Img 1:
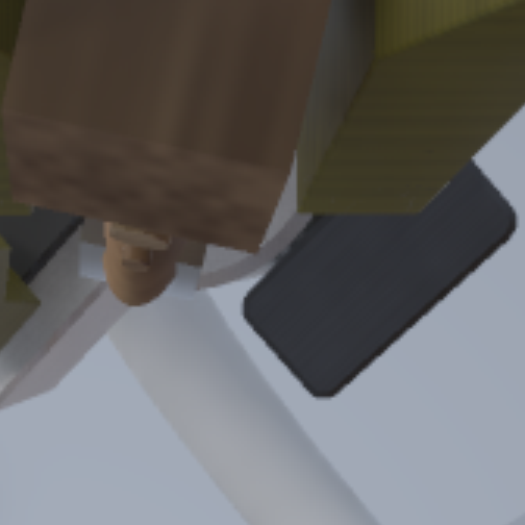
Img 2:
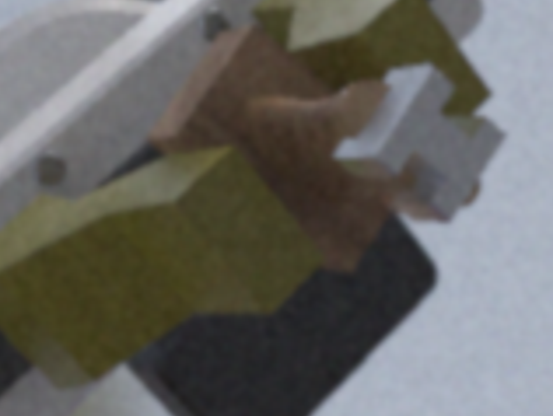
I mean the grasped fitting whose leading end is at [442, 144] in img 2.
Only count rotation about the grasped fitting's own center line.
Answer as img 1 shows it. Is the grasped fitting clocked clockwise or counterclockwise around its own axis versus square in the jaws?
clockwise
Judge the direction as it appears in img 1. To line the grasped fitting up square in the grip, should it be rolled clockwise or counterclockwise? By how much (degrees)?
13 degrees counterclockwise
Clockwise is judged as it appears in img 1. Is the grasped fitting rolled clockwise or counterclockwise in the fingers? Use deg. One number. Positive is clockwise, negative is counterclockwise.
13
